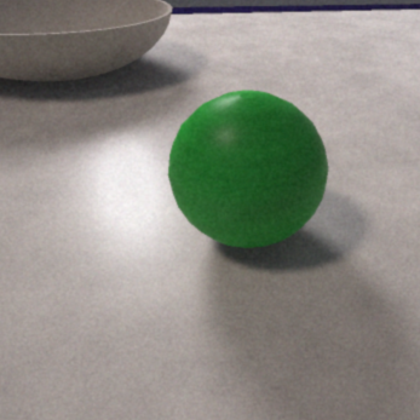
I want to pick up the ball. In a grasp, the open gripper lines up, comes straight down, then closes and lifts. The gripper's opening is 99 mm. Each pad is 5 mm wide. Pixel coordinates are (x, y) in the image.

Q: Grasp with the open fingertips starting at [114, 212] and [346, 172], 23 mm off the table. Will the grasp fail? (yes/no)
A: no
